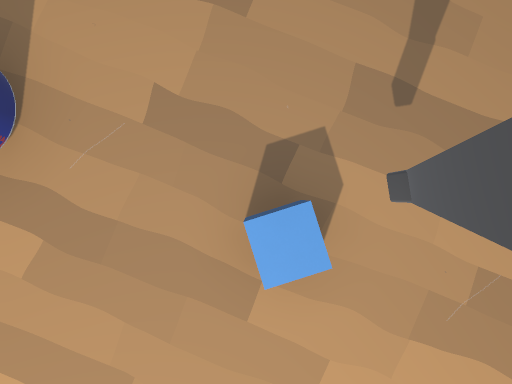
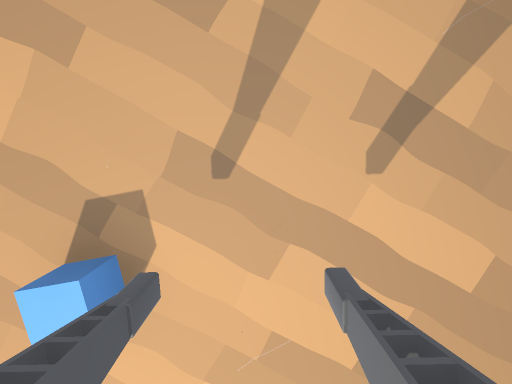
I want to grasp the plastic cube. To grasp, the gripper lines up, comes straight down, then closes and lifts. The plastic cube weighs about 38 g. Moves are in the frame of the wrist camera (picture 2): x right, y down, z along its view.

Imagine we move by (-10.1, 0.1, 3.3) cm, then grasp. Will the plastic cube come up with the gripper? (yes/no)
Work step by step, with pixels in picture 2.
Open fingertips: (11, 267) and (139, 264)
Their height above the table: 1.2 cm
Way in: clear.
The fingers overlap it by 2.3 cm from their tips.
Width at the pads: 3.5 cm
Once gripped, the pads press on it about 5° from head-on.
Weight: about 38 g
Center of mass: (78, 299), 1.7 cm horizontally from the middle of where it's gripped
The pads can hold that.
Answer: yes

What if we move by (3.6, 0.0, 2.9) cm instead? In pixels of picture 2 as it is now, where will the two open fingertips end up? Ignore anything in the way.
(240, 267) and (374, 264)

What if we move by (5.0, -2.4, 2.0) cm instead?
(264, 228) and (407, 224)
